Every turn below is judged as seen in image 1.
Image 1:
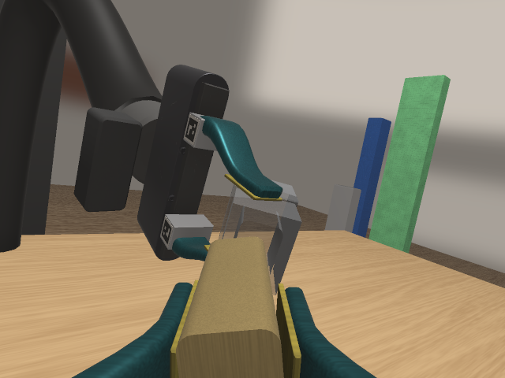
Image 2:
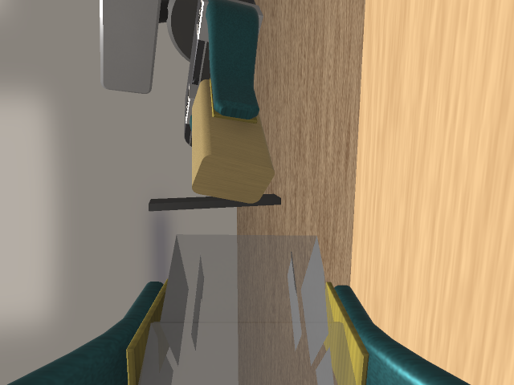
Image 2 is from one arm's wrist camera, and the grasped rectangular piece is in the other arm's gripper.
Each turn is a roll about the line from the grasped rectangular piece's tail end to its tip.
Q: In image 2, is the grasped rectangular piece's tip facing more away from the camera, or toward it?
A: toward
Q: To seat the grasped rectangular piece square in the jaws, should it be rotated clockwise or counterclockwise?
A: clockwise
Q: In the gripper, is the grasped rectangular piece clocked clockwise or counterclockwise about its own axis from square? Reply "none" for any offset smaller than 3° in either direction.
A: counterclockwise
